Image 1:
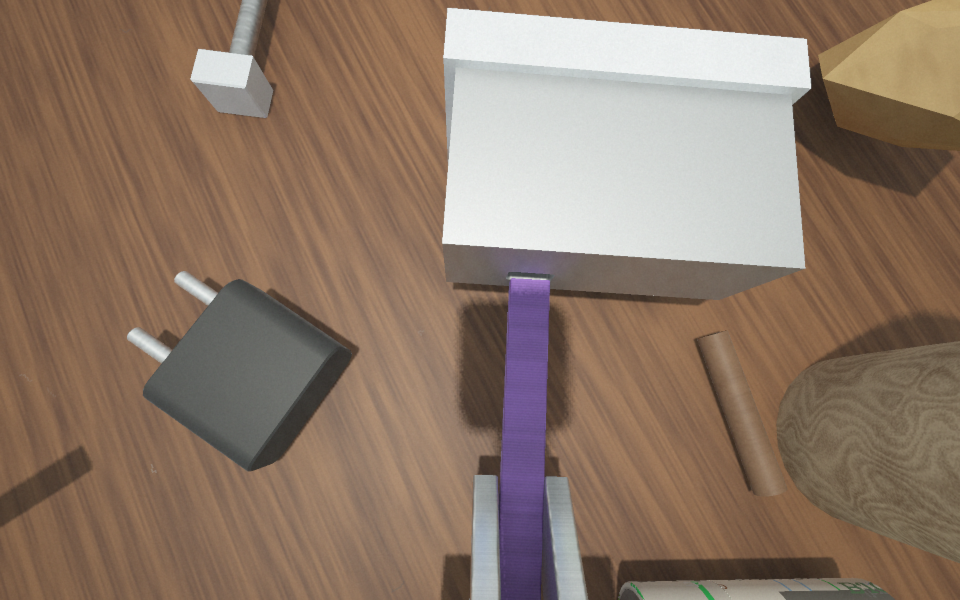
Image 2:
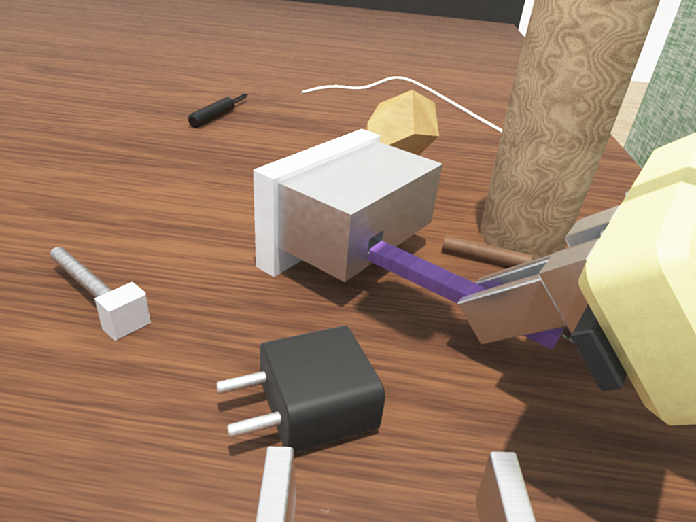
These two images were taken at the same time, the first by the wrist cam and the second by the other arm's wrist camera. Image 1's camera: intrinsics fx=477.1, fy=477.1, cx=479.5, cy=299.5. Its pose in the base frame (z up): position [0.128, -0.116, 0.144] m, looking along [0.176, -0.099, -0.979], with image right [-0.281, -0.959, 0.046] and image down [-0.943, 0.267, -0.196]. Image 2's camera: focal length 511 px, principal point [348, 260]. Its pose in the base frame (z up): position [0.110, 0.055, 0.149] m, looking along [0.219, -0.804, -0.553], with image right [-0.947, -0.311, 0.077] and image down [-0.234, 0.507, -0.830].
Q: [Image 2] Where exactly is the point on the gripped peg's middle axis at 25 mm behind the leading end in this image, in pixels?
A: [421, 272]
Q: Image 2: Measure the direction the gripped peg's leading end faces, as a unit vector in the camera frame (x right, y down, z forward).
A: [-0.79, -0.39, 0.48]
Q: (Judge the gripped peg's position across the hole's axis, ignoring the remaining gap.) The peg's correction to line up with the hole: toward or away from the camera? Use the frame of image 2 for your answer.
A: Toward
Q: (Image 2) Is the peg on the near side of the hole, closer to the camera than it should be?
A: No
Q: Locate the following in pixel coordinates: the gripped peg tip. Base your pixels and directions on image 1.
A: [529, 282]
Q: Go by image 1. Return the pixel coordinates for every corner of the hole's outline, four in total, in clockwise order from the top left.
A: [508, 271], [555, 274], [549, 282], [505, 279]
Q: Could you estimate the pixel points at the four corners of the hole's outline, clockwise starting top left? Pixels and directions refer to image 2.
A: [369, 239], [383, 230], [381, 245], [367, 254]
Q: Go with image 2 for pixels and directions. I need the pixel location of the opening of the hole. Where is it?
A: [375, 242]
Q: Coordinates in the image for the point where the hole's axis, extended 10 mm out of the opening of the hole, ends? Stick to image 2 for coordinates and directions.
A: [393, 250]
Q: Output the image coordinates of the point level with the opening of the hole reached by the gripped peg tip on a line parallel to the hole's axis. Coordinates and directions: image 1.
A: [529, 281]
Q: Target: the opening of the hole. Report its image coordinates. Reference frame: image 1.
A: [529, 277]
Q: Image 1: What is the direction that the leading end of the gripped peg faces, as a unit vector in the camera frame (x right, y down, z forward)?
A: [0.06, -0.98, 0.20]
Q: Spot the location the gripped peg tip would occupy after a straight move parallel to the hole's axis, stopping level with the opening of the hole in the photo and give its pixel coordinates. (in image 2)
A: [375, 250]
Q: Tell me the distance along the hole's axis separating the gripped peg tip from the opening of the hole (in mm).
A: 0.1
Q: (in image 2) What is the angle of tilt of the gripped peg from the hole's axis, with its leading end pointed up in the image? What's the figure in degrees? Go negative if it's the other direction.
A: 0
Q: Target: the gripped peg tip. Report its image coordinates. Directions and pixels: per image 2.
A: [375, 250]
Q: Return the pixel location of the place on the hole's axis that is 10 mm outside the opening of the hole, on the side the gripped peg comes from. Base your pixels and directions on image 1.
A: [528, 316]
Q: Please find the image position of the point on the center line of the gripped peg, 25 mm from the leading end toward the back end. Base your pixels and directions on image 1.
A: [525, 378]
